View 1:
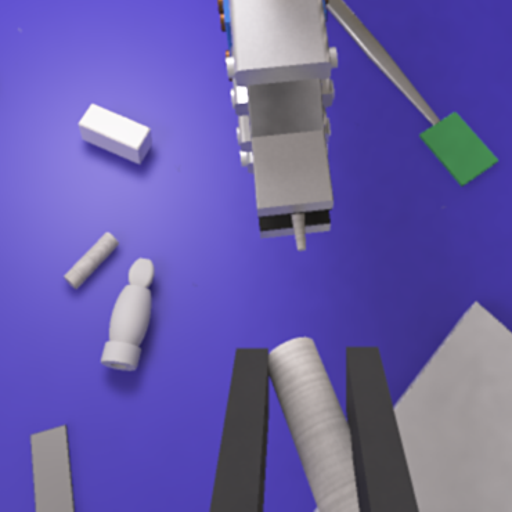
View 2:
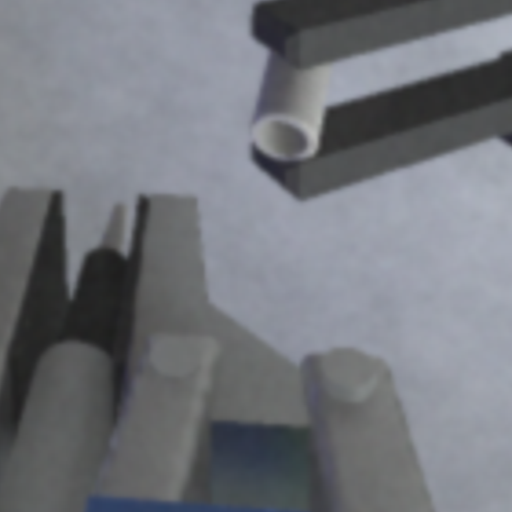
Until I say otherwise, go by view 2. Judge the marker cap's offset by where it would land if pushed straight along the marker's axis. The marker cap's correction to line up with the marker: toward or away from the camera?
Toward

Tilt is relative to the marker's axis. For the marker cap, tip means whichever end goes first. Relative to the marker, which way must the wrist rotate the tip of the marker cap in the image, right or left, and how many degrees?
Right, 6.5 degrees

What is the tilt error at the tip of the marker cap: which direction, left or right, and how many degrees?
Left, 6.5°

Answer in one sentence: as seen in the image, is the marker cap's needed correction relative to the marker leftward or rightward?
Its needed correction is leftward.

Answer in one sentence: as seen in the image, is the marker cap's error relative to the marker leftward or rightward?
Its error is rightward.

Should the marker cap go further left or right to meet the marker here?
left

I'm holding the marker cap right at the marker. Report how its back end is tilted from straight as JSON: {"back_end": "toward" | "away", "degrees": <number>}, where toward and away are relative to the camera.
{"back_end": "toward", "degrees": 17.2}

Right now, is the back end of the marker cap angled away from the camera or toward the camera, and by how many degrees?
Toward the camera, 17.2 degrees
